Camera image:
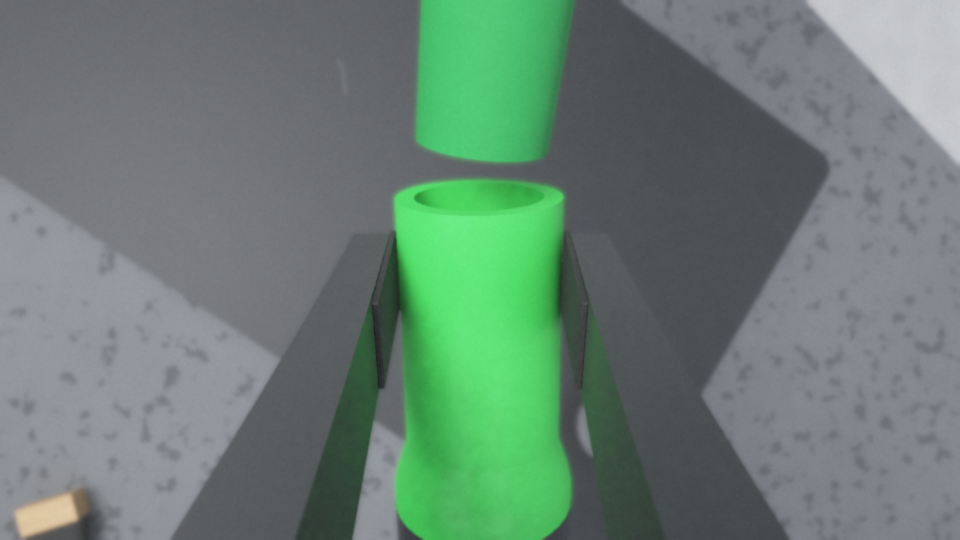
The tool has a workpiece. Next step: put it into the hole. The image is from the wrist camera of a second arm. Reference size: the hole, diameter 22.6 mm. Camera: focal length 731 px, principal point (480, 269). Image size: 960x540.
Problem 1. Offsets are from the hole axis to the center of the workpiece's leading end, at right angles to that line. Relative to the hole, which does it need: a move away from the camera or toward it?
away
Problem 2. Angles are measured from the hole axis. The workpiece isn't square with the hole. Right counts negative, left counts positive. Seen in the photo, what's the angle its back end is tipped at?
-7°
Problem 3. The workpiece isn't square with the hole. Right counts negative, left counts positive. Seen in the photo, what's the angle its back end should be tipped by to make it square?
7°
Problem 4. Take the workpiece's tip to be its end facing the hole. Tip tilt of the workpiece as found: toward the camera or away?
As found, the tip is tilted 5° away from the camera.
